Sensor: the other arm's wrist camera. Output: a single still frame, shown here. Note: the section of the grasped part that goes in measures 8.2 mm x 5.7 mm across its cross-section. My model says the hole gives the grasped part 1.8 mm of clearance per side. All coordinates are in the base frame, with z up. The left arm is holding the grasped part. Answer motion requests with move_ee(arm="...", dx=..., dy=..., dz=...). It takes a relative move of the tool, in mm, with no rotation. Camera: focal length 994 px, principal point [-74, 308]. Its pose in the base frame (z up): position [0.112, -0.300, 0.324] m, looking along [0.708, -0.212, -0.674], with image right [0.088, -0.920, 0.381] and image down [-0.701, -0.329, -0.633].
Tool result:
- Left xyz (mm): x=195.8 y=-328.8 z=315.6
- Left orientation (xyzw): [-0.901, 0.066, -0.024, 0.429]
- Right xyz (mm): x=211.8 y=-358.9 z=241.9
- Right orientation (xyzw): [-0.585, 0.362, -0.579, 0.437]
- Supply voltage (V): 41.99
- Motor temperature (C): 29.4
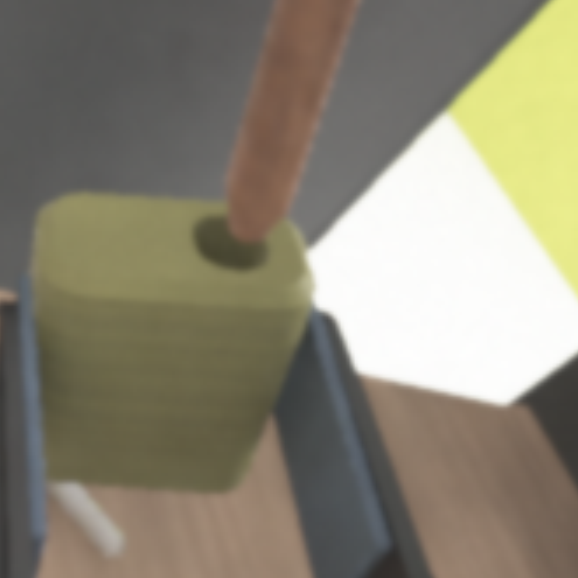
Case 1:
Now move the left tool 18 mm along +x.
move_ee(arm="left", dx=18.0, dy=0.0, dz=0.0)
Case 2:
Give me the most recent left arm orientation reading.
[-0.901, 0.066, -0.024, 0.429]
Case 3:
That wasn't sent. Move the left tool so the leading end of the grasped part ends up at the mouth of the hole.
move_ee(arm="left", dx=18.6, dy=-10.8, dz=-14.5)
